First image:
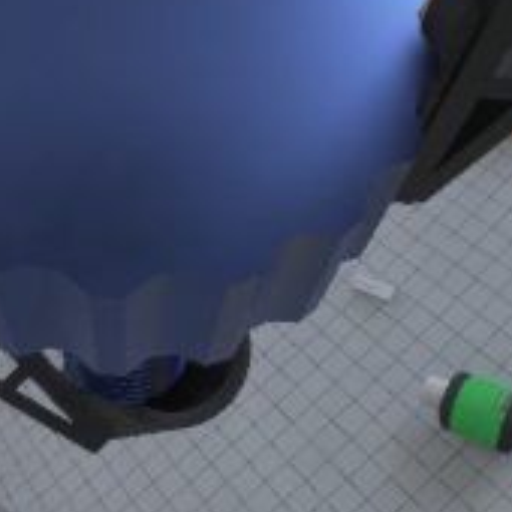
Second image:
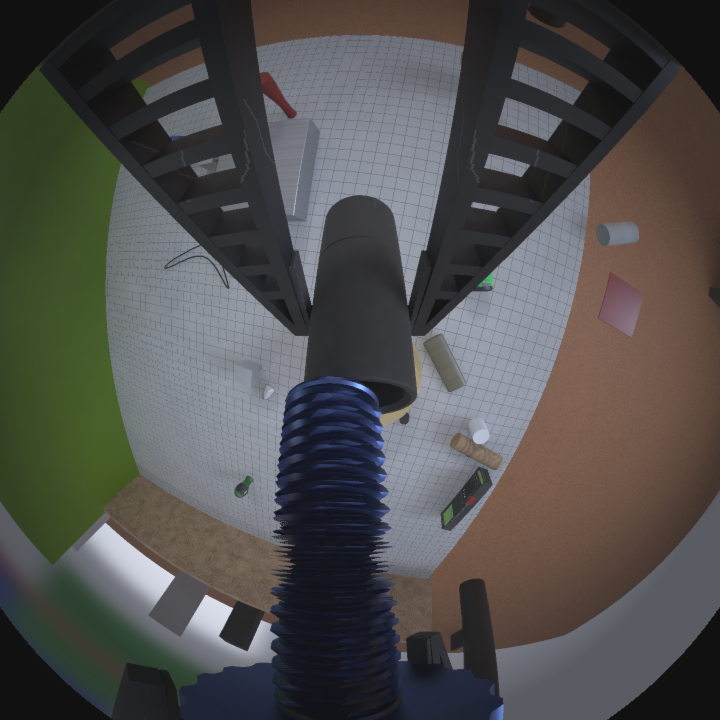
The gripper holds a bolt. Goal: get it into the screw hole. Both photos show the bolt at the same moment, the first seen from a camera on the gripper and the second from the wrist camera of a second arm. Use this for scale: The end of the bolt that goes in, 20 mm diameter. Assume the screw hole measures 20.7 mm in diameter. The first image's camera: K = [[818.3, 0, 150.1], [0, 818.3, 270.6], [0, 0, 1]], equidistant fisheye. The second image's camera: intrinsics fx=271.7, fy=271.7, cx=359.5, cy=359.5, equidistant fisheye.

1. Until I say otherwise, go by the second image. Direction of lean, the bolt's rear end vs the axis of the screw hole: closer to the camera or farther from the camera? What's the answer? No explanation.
closer
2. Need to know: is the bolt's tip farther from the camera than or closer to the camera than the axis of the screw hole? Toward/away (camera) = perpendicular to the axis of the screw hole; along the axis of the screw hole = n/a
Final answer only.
closer
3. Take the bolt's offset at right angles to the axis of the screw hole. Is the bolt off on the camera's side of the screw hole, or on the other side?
the camera's side
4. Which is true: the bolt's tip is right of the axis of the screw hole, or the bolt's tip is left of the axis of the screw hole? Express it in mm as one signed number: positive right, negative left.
-6
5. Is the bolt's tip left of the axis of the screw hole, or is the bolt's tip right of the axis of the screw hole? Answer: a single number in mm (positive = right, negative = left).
-6
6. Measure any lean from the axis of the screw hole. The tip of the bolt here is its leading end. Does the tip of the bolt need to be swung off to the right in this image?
Yes.
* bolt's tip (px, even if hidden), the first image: [125, 344]
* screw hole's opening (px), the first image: [172, 346]
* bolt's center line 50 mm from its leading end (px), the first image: [125, 166]
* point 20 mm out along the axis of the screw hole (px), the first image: [203, 326]
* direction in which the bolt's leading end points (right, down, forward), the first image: [-0.03, 0.43, 0.90]
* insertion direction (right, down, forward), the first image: [-0.18, 0.22, 0.96]
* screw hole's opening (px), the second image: [360, 401]
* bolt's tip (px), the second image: [332, 403]
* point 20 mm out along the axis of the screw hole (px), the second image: [360, 489]
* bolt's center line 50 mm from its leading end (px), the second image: [336, 664]
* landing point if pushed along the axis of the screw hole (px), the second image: [332, 392]
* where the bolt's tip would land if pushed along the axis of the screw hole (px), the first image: [123, 346]
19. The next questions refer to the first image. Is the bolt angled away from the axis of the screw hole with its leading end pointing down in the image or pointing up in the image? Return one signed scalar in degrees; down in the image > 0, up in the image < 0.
12
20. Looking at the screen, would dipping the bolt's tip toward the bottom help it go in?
No
